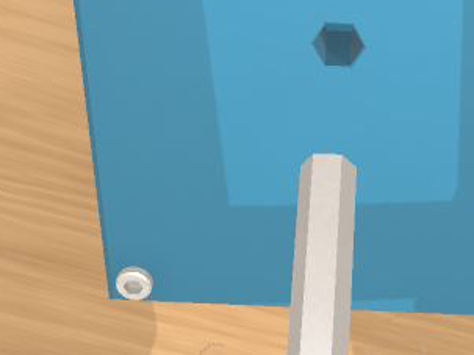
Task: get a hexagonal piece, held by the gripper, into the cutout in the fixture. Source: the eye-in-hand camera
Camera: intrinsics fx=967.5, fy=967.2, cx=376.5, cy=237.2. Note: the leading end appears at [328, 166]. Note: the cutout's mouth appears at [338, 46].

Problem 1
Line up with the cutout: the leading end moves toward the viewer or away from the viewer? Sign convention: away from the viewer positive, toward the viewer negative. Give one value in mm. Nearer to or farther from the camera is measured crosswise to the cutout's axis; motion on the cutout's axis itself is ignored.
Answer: -6.8

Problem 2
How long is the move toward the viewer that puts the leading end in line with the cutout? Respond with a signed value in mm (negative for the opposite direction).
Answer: 6.8

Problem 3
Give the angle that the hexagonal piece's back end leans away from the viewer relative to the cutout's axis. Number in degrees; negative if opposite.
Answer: 29

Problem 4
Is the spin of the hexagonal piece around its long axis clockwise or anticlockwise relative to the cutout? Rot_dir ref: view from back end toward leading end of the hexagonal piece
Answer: anticlockwise

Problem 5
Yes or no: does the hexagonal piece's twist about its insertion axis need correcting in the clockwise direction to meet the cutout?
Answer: Yes
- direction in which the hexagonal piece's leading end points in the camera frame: [0.03, -0.90, 0.44]
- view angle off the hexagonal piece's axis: 60 degrees
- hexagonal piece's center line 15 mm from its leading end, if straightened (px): [324, 227]
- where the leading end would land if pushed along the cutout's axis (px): [334, 85]
